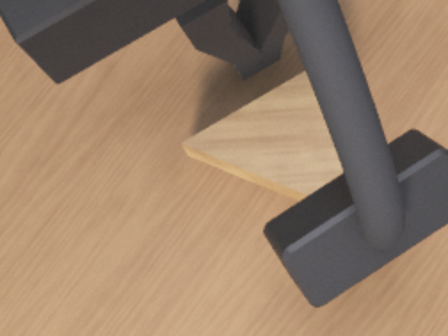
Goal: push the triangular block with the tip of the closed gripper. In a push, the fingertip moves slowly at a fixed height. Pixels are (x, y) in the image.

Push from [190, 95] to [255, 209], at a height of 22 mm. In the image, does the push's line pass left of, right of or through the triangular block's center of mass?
Left of it

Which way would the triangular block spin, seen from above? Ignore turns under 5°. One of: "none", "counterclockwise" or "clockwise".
counterclockwise
